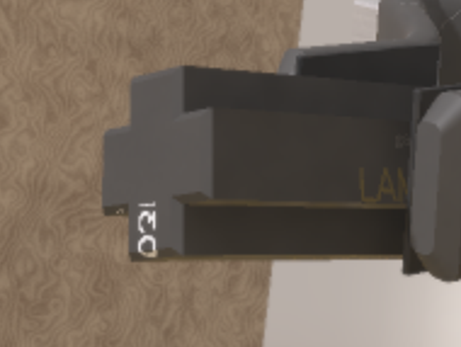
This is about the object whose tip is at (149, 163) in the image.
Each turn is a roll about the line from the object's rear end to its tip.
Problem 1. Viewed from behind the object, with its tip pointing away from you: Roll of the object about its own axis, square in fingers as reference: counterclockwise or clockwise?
clockwise
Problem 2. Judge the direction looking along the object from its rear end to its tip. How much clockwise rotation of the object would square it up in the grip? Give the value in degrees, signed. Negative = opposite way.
-18.6
